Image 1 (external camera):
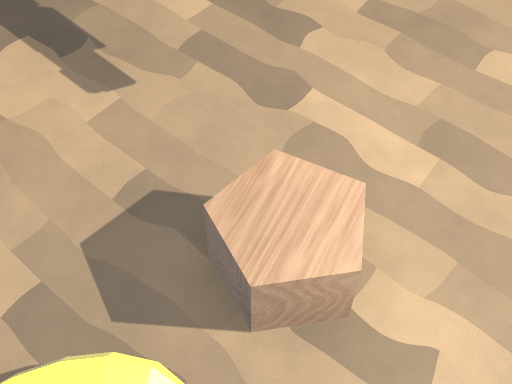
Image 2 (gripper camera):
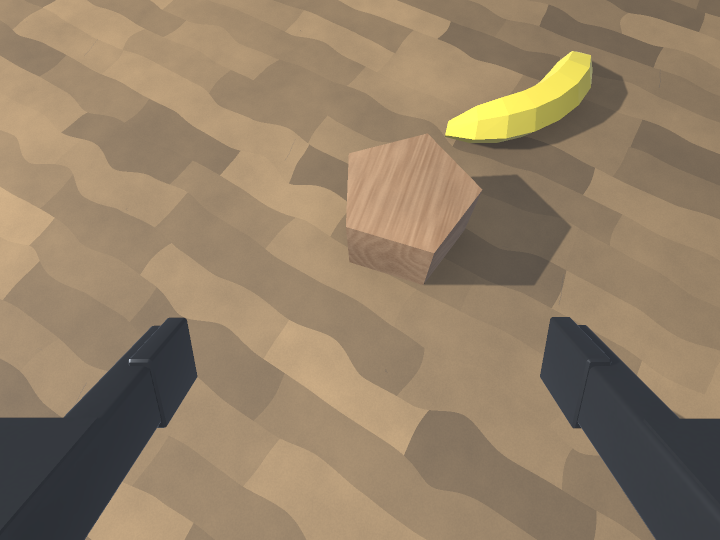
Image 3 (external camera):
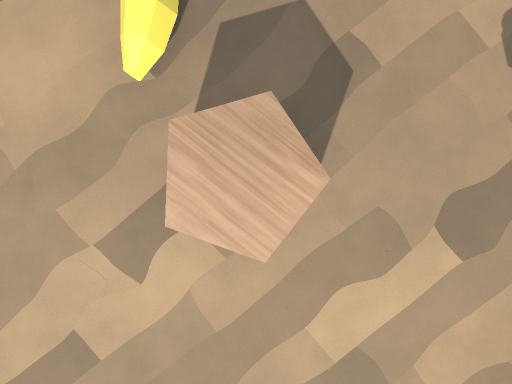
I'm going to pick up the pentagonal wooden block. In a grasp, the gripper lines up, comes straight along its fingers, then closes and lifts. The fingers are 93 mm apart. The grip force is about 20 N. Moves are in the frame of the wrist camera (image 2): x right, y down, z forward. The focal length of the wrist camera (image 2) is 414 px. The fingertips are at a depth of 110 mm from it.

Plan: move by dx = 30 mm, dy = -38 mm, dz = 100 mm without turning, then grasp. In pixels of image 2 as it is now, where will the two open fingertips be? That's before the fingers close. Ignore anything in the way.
[331, 236] and [515, 235]

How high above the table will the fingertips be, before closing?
50 mm

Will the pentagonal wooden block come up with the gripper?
No.

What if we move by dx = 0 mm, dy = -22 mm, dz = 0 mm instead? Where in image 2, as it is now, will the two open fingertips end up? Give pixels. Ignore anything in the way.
[193, 264] and [544, 262]

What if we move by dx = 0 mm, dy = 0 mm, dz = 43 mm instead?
[240, 326] and [491, 325]

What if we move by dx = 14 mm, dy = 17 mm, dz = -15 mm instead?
[225, 436] and [635, 437]

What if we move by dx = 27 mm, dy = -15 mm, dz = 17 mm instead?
[301, 289] and [606, 288]
